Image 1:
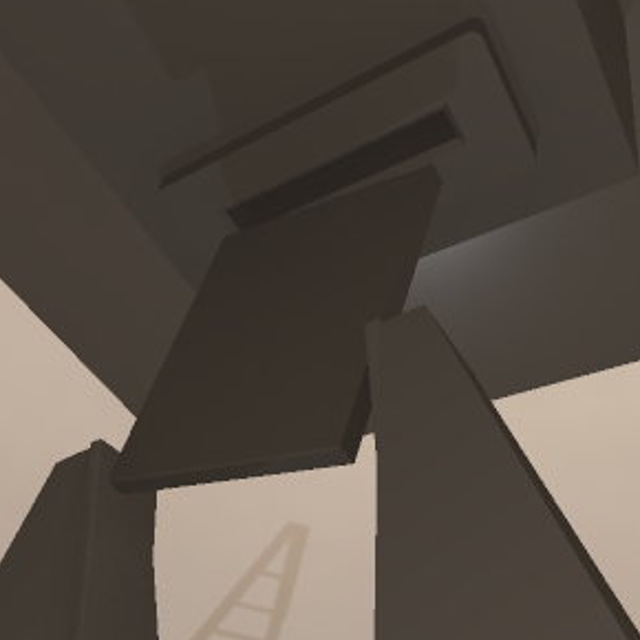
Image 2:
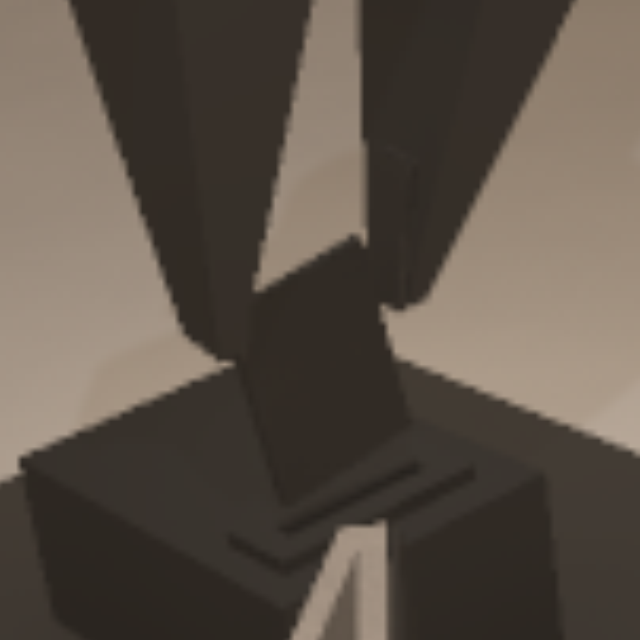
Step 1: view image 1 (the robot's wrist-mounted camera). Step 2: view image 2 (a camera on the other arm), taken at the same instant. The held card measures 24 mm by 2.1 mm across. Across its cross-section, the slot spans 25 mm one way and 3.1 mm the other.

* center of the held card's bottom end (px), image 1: [325, 210]
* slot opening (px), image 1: [333, 180]
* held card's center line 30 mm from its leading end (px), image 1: [226, 455]
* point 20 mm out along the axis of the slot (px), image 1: [300, 314]
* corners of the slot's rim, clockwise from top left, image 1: [224, 215], [443, 113], [457, 141], [240, 237]
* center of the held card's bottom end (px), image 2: [346, 464]
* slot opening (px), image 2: [351, 496]
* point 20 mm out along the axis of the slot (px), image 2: [333, 372]
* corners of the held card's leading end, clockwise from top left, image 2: [278, 504], [403, 422], [412, 426], [287, 508]
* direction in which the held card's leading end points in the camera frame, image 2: [0.20, 0.85, 0.49]
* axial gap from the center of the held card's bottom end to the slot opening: 5.1 mm
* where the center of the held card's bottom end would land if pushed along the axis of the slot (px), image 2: [351, 495]
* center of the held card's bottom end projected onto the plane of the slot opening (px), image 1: [332, 179]
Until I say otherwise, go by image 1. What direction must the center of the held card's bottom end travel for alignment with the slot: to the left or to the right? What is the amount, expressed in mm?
right, 0.1 mm
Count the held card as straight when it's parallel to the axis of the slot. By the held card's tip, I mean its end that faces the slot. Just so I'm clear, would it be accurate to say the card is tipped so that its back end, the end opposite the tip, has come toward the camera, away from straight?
No
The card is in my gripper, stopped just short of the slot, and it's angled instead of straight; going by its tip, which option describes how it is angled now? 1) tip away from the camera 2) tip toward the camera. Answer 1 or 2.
2
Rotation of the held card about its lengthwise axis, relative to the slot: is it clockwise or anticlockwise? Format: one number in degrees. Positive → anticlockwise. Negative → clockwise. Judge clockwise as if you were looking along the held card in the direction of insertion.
0.0
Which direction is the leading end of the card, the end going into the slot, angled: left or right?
right
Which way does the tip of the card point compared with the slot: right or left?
Right
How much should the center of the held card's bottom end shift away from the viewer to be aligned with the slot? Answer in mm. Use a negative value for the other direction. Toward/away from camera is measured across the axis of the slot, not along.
0.1
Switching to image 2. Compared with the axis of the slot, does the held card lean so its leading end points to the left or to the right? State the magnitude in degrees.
right, 6.5°
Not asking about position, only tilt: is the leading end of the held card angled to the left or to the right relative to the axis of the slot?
right
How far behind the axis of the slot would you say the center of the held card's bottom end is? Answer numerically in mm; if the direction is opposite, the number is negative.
0.1
